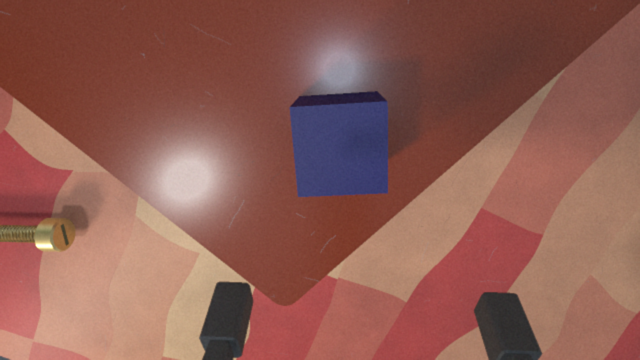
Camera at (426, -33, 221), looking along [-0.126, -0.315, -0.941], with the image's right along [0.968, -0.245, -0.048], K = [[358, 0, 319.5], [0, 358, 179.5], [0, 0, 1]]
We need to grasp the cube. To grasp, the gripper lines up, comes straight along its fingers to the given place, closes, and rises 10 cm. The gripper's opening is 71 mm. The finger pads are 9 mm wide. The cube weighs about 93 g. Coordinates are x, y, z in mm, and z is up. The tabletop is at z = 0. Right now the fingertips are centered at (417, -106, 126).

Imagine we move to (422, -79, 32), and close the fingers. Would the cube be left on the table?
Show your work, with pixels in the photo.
Open fingertips: (284, 139) and (416, 142)
Their height above the table: 32 mm
Way in: clear.
The fingers overlap it by 18 mm from their tips.
Width at the pads: 47 mm
Once gripped, the pads press on it head-on.
Weight: about 93 g
Center of mass: (340, 140)
The pads can hold that.
Answer: No.
